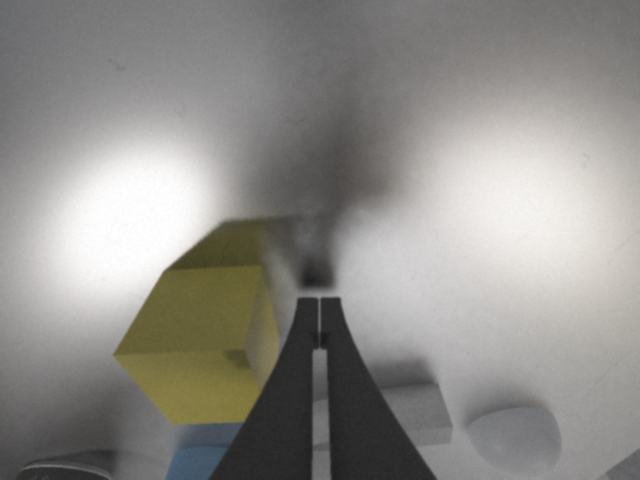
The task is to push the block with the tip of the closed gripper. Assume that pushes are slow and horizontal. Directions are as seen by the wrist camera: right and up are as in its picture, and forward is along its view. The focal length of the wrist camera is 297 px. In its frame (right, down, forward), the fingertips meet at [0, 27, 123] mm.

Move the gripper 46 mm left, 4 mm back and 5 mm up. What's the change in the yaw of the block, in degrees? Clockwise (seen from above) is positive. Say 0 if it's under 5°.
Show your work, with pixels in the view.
The push goes from [319, 305] to [205, 296].
In the view, it goes mostly left.
The center of mass is at [216, 345]. Projected to the push's height, it's at [224, 321].
The push's line passes above the center of mass.
Pushing left, above the center of mass, turns it counterclockwise.
Answer: -54

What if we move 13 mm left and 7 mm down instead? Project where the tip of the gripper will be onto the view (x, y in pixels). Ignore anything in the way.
[287, 323]
